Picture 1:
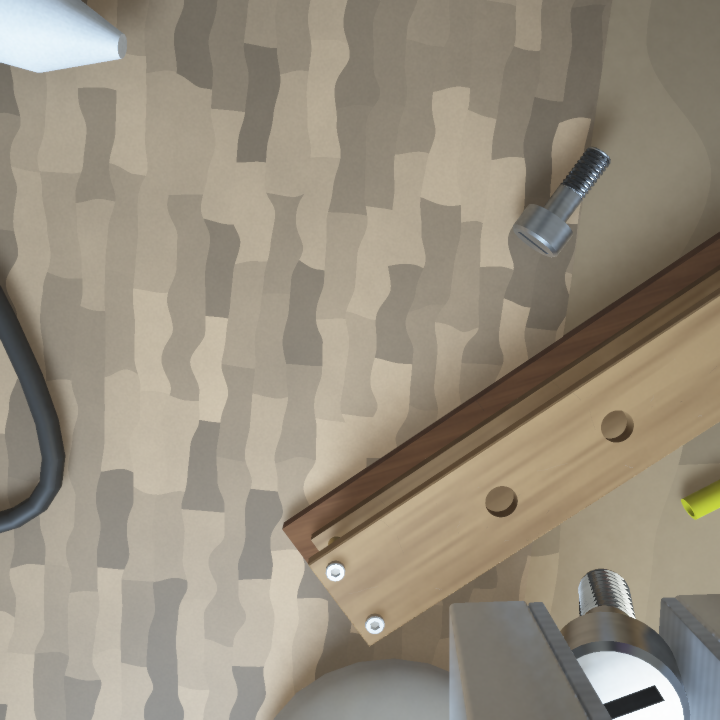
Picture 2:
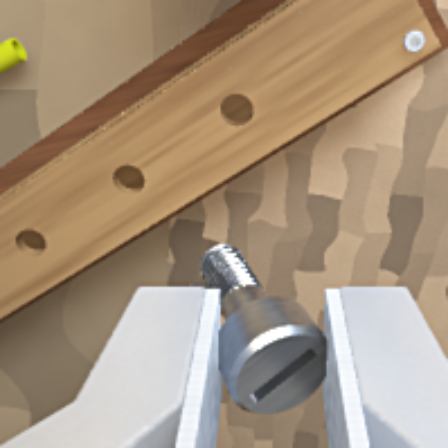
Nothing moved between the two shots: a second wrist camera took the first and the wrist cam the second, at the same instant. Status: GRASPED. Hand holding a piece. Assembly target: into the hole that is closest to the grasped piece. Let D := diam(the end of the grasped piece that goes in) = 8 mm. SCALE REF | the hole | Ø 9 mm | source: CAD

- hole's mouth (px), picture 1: (501, 501)
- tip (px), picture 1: (604, 590)
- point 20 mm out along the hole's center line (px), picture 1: (523, 533)
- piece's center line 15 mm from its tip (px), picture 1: (609, 639)
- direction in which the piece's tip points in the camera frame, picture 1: [0.33, -0.09, 0.94]
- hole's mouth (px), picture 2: (236, 110)
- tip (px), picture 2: (220, 262)
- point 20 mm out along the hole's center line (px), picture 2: (232, 131)
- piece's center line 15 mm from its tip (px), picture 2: (248, 311)
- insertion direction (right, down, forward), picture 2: [0.00, -0.41, 0.91]
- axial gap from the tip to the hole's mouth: 64.8 mm
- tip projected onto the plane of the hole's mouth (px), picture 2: (239, 148)
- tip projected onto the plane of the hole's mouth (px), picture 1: (500, 463)
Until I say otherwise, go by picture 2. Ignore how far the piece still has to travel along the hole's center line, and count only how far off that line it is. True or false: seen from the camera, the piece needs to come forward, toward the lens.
True
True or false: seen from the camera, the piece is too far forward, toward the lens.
False
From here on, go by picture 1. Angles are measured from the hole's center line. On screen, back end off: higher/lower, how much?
Higher, 3°
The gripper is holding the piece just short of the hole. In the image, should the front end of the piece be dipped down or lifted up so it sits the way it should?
up
